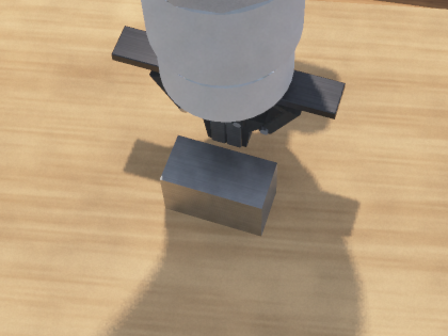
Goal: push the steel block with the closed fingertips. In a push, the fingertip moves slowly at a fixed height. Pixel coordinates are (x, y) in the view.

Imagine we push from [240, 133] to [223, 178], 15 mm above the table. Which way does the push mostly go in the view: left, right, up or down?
down

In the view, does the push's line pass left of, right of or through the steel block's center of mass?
Through it

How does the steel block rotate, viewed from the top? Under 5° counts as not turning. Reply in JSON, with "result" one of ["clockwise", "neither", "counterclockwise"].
{"result": "neither"}
